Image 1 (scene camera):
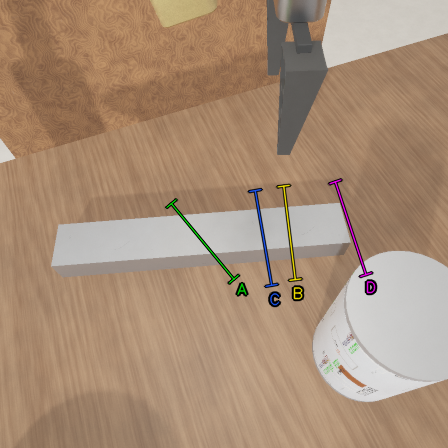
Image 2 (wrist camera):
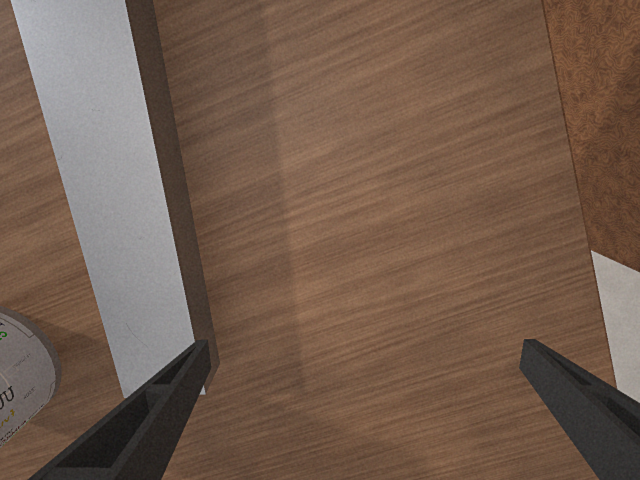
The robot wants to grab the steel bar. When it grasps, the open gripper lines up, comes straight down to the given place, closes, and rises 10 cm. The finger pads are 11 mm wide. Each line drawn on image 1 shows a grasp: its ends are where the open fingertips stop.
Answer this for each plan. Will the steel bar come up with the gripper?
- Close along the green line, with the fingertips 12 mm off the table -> No
